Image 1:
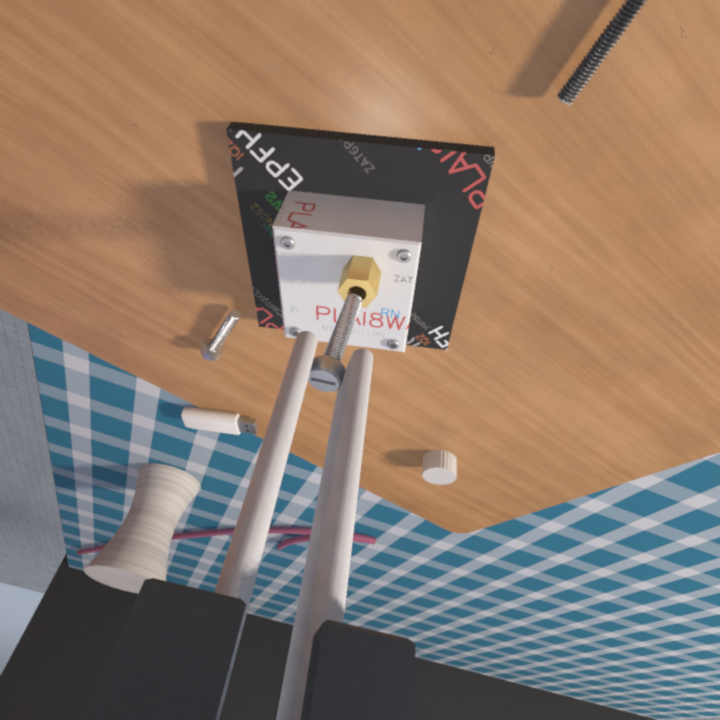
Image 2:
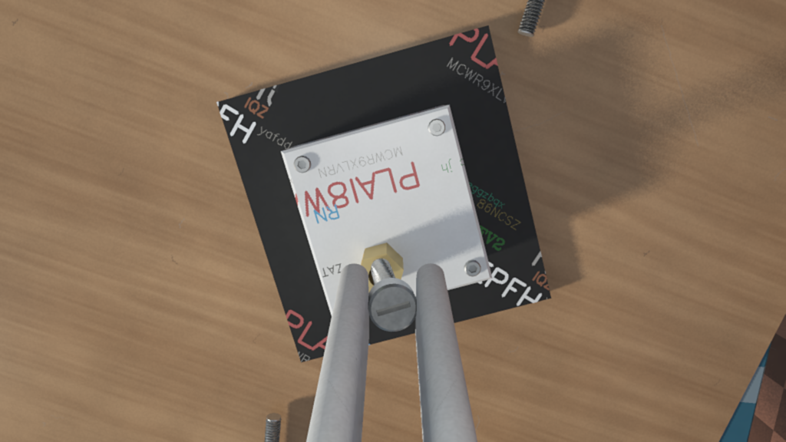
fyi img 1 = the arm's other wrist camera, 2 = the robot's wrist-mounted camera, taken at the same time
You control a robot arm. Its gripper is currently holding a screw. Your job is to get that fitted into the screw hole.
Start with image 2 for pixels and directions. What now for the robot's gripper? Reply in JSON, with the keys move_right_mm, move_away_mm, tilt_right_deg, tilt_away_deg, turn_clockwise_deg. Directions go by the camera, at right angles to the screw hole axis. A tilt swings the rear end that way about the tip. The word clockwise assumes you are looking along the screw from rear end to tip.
{"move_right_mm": 0.1, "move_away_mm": 2.7, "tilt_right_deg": -5, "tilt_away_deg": 2, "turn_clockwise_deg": 0}
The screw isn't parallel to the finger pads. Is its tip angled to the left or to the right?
left
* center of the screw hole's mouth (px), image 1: (357, 293)
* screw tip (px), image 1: (354, 299)
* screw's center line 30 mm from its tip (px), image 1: (331, 360)
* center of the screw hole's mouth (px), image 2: (380, 276)
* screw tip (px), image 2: (380, 267)
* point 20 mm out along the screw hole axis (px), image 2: (378, 298)
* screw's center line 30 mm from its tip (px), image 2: (389, 297)
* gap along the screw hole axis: 0.4 mm
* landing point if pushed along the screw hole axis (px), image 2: (380, 267)
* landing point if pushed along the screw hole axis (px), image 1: (354, 298)
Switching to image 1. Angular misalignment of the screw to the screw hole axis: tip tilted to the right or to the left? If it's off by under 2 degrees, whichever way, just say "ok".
right
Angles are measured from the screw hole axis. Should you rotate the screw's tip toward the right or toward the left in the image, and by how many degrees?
Toward the left, 5.7°
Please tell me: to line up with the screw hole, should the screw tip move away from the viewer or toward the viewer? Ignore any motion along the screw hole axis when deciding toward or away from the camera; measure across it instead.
toward
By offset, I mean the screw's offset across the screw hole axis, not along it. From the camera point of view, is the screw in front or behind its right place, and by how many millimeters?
Behind, 2.7 mm
